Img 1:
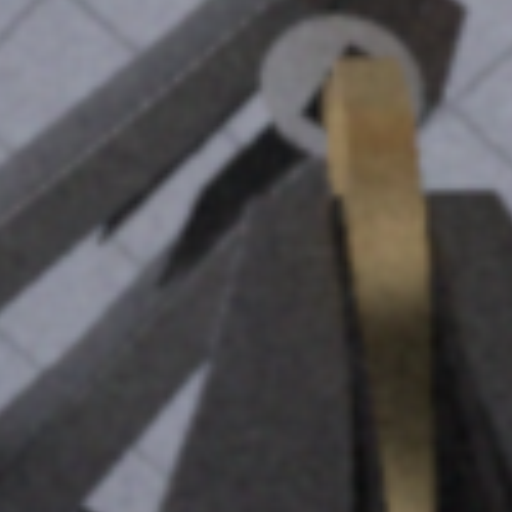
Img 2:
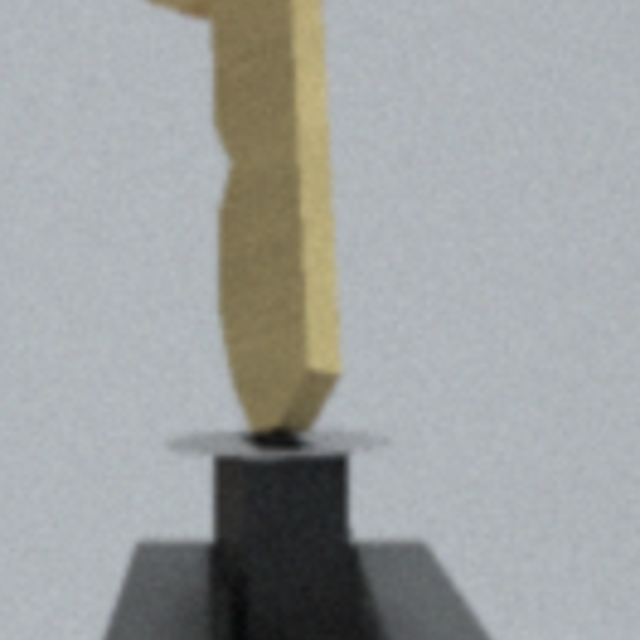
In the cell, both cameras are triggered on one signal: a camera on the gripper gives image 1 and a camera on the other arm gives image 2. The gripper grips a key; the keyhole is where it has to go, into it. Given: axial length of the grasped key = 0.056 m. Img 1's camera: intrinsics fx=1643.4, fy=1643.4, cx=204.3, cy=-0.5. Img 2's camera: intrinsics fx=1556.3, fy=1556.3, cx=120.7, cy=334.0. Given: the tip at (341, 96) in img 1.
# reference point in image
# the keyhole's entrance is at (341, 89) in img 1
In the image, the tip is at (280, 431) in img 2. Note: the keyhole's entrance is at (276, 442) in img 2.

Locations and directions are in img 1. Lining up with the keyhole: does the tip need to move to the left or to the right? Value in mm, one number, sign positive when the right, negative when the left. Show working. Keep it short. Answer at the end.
Tip at (341, 96), keyhole at (341, 89)
Gap along the axis ≈ 0.7 mm
Pushed straight in, it lands at (342, 92)
Its miss has a component of 1.9 px to the right
Scale that way ≈ 11.78 px/mm
Offset = 1.9 / 11.78 = 0.2 mm
Final answer: -0.2
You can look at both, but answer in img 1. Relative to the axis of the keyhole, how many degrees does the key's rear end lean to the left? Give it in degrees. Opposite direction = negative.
-7
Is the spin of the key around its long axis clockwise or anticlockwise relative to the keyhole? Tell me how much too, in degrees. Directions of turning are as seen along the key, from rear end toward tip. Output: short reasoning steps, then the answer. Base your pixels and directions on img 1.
Across its tip, its midline runs from (324, 97) to (357, 96)
Matched to the keyhole, that would run from (327, 88) to (354, 104)
So it's rolled about 33° anticlockwise
Final answer: anticlockwise, 33°
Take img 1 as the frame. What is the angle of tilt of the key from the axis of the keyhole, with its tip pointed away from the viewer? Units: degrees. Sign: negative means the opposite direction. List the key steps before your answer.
Tip at (341, 96)
50 mm back along its center line: (385, 346)
If it were straight, that would be at (223, 511)
The difference has a component of 178.8 px toward the viewer
At about 13.59 px/mm, that's 178.8 / 13.59 = 13.2 mm
Its rear end leans asin(13.2 / 50) = 15° that way, so its tip points away from the viewer
Final answer: +15
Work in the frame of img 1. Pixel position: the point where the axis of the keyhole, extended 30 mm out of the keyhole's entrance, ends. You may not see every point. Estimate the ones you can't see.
(281, 296)
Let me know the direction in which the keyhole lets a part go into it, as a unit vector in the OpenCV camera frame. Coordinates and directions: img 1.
[0.21, -0.43, 0.88]
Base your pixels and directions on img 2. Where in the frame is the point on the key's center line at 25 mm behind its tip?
(265, 50)
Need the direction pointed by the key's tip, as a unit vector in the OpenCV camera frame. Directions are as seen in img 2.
[0.02, 0.97, -0.24]
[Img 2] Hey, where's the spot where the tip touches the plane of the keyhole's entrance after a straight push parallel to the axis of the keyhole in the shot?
(281, 442)
